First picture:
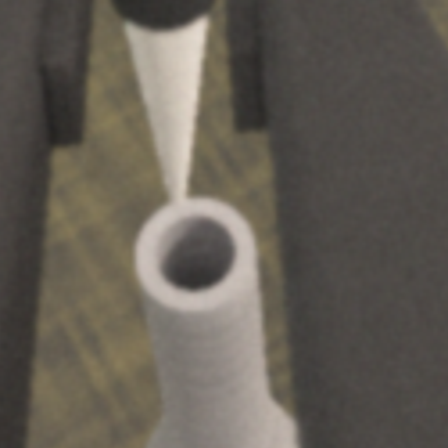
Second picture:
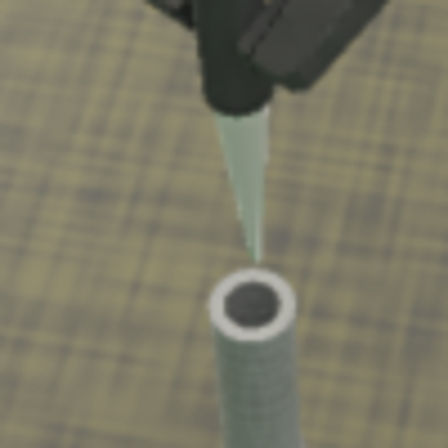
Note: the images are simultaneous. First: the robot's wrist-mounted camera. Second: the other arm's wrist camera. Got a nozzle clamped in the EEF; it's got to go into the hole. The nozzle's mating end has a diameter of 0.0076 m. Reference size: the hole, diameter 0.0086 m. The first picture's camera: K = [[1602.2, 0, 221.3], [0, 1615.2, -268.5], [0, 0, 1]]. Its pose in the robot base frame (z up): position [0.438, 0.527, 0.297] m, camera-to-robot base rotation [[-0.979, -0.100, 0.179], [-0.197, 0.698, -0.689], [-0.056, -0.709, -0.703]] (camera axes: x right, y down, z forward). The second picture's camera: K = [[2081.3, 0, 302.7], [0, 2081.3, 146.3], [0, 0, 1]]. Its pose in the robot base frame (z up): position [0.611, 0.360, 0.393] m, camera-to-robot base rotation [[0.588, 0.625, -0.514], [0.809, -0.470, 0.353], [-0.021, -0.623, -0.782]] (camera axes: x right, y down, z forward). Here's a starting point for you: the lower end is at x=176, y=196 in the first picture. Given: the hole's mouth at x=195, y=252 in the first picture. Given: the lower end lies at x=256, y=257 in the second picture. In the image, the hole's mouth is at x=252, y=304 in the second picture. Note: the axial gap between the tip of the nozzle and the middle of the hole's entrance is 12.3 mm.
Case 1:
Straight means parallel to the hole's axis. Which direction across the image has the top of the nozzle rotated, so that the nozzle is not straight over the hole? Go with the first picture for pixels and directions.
Right
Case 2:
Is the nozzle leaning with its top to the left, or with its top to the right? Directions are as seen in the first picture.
Top to the right
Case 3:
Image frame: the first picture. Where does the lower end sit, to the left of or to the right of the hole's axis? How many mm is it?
Left, 1.0 mm
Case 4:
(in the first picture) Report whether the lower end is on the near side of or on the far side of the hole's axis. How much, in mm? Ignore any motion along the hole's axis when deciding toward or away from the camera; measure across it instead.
Near side, 0.3 mm
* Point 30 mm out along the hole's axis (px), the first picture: x=173, y=92
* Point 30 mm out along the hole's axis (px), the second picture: x=243, y=179
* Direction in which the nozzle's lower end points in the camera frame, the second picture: [0.05, 0.65, 0.76]
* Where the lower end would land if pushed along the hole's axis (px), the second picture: x=259, y=306
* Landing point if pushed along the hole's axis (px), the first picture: x=185, y=257
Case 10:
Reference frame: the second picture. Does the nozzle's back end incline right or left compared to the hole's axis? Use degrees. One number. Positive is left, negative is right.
1
